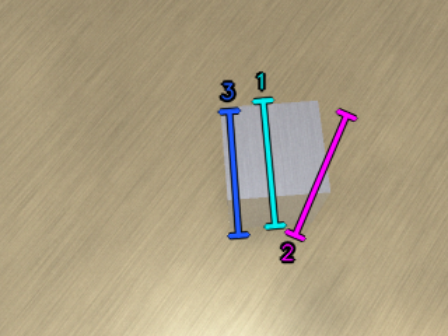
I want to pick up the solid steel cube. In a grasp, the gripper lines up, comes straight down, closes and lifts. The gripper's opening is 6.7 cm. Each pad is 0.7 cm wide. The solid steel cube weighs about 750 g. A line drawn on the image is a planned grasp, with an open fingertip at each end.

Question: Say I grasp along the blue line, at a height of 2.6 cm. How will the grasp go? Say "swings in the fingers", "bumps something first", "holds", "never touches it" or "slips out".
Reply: holds
